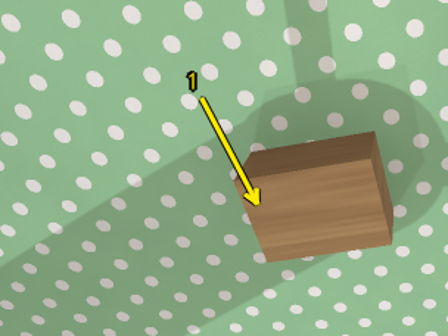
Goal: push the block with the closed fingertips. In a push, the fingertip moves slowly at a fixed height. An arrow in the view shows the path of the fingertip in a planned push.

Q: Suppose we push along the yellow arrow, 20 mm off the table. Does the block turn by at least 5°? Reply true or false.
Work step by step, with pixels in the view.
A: The push goes from (202, 99) to (256, 202).
In the view, it goes mostly down.
The center of mass is at (320, 197). Projected to the push's height, it's at (318, 205).
The push's line passes left of the center of mass.
Pushing down, left of the center of mass, turns it counterclockwise.
Answer: true
